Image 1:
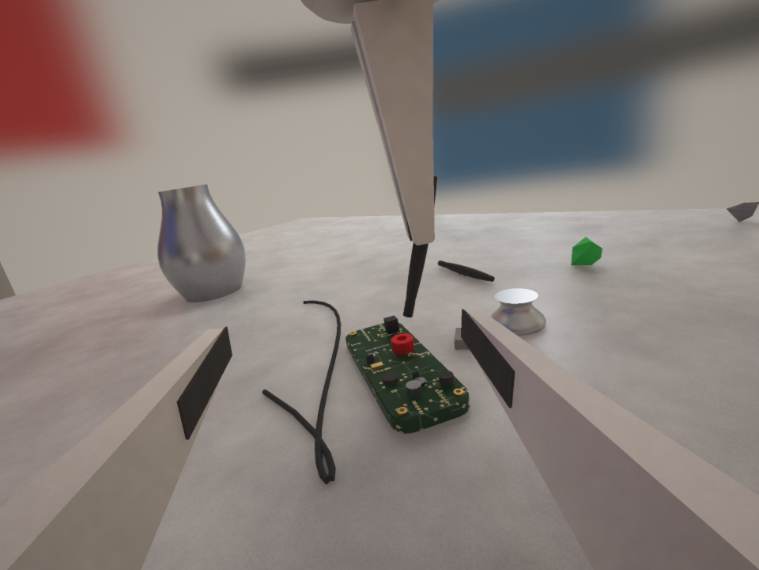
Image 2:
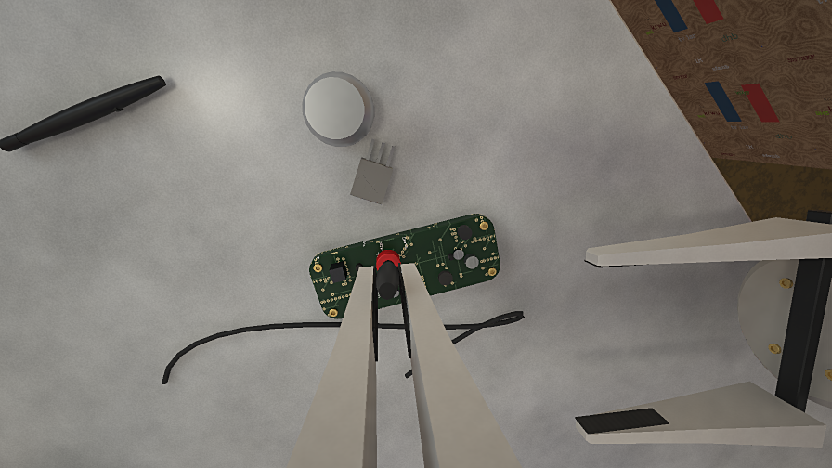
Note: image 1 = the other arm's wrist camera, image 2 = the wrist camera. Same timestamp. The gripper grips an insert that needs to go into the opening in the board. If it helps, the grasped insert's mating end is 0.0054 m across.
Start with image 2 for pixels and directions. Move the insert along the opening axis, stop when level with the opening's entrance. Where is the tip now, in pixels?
x=387, y=256
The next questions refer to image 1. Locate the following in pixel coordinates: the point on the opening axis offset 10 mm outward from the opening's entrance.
x=399, y=321
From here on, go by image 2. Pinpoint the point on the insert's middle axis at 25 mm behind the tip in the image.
x=388, y=271
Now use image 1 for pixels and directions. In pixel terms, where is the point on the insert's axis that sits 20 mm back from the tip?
x=414, y=280
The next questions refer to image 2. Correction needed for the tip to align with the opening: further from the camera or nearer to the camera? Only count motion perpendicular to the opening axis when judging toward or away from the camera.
Further
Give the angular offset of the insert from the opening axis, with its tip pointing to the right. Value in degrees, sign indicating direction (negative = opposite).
+0.6
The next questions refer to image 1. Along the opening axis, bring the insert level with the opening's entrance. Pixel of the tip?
x=410, y=336
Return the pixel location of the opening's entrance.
x=401, y=338
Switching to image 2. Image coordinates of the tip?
x=388, y=265
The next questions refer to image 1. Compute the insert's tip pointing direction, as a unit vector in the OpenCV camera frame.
[-0.15, 0.95, 0.26]
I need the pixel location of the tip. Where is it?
x=407, y=315
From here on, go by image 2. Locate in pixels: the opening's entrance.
x=388, y=265
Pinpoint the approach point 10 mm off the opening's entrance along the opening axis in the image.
x=389, y=273
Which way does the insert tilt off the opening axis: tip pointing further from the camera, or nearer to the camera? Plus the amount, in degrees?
Further, 17.4°
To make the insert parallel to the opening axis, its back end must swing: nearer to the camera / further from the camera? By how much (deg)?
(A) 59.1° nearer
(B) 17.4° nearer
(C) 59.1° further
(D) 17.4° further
D
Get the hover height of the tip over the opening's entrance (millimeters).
12.4 mm
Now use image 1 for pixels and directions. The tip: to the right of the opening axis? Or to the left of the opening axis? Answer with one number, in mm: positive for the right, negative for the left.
+4.9
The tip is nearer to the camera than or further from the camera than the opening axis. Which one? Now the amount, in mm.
Further, 0.7 mm
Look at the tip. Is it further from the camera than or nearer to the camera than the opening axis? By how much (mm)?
Further, 0.7 mm
